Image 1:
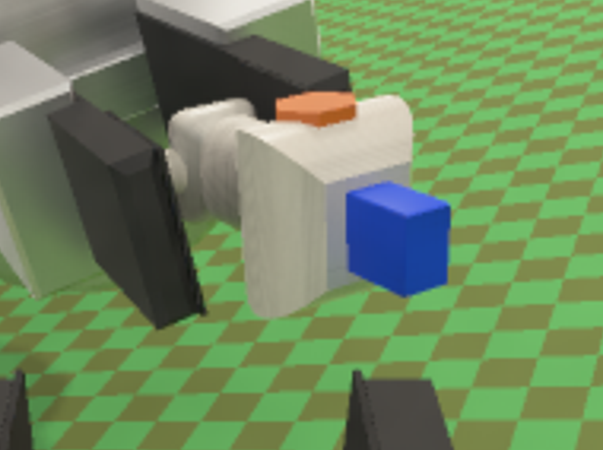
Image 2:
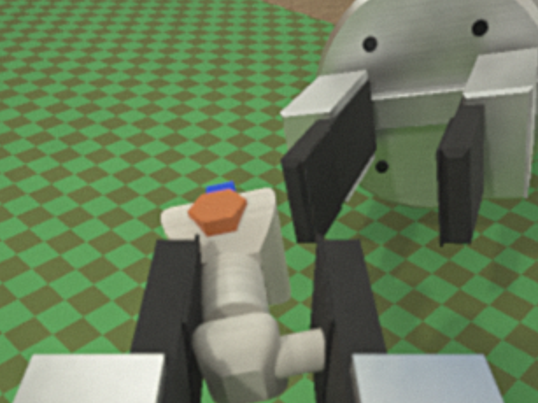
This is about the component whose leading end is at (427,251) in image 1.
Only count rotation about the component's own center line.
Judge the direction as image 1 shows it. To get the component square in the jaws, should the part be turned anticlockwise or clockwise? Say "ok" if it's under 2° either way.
Anticlockwise
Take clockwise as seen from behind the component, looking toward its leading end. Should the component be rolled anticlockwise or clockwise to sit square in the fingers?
Clockwise
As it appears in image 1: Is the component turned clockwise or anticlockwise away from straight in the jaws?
Clockwise
